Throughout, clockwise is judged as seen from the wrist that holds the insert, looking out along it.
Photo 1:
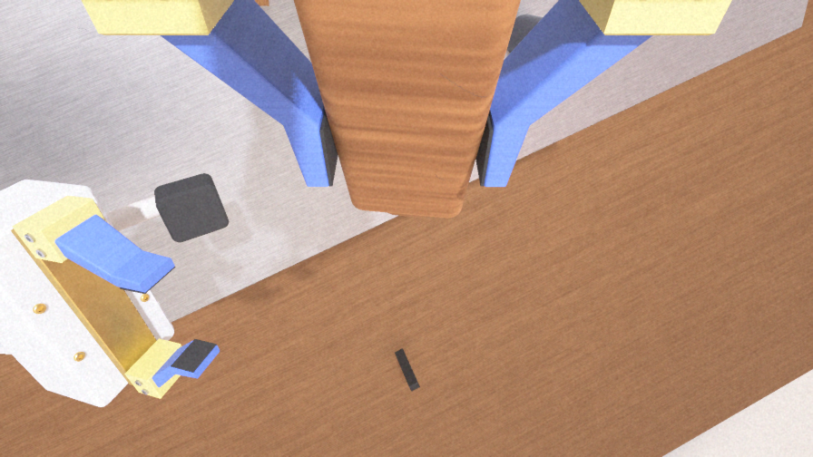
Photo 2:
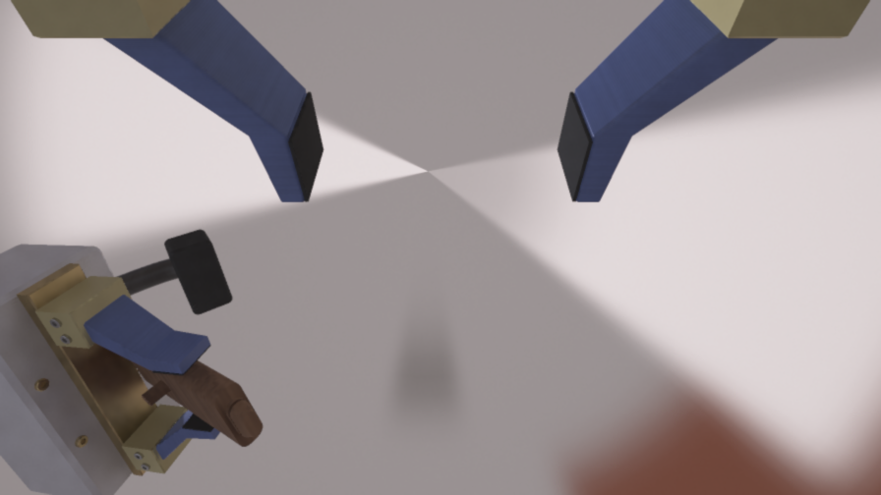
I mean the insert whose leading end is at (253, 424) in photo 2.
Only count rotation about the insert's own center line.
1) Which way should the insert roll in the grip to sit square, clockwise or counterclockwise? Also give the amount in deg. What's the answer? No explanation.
6° counterclockwise

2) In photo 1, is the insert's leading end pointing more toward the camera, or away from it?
Away

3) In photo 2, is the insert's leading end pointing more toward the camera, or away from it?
Toward

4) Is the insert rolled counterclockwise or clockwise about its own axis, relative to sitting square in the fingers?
Clockwise
